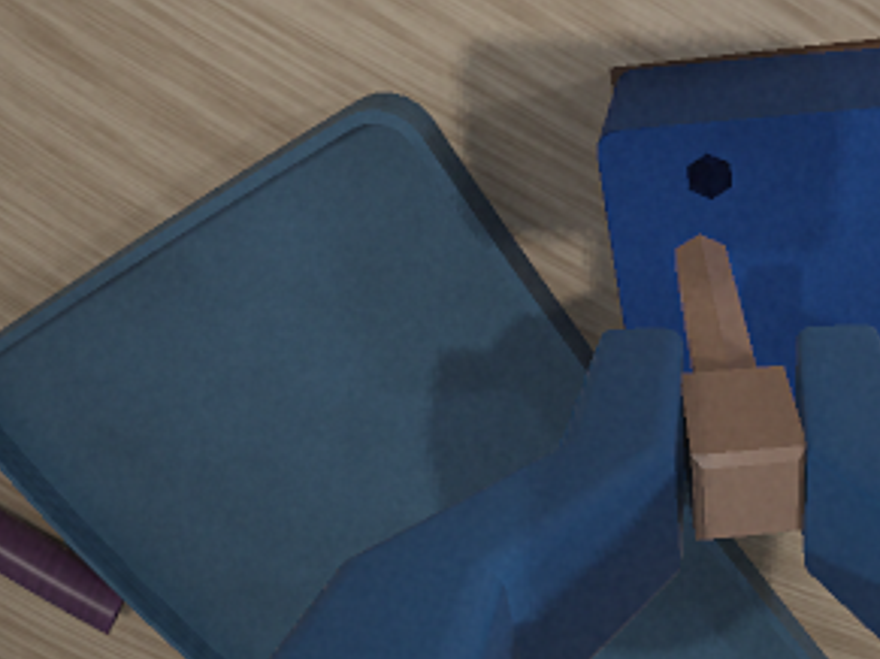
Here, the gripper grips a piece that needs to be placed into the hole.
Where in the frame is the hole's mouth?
(709, 176)

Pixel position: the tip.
(700, 259)

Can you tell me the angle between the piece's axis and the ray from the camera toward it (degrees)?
28

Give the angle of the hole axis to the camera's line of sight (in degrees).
24

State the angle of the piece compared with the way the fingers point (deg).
7

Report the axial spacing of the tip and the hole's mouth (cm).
2.5

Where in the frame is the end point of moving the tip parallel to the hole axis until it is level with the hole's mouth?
(704, 184)

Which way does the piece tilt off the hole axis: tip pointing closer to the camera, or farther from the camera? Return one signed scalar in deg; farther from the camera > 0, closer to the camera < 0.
1

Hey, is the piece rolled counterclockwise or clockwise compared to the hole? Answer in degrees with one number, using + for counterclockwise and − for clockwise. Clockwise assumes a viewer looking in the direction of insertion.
-4

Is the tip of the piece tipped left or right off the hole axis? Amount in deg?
7 degrees left

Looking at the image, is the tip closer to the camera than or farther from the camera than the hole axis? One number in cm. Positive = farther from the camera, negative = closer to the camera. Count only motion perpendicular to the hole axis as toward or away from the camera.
0.1

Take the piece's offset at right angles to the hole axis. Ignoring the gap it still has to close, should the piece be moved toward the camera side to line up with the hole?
Yes

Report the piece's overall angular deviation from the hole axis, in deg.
7
